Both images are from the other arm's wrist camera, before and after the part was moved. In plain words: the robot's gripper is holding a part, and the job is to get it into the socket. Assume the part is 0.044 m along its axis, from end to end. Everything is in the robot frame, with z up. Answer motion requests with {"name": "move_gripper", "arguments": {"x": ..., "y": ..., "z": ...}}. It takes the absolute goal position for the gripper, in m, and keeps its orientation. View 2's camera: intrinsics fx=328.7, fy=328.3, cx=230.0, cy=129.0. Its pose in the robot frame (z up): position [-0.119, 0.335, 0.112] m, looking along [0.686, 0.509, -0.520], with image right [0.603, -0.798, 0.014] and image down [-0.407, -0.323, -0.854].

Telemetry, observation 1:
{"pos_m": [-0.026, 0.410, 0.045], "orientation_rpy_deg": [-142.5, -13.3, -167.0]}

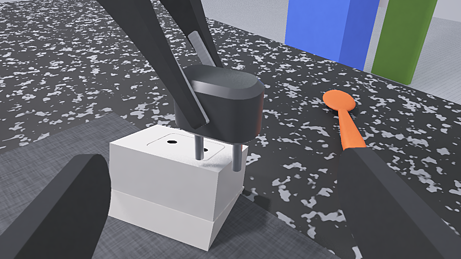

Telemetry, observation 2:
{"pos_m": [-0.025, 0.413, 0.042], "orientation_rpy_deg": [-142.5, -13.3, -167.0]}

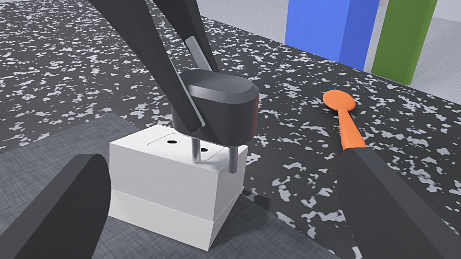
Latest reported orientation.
[-142.5, -13.3, -167.0]
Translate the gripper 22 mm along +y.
{"name": "move_gripper", "arguments": {"x": -0.025, "y": 0.435, "z": 0.042}}
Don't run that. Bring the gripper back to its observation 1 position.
{"name": "move_gripper", "arguments": {"x": -0.026, "y": 0.410, "z": 0.045}}
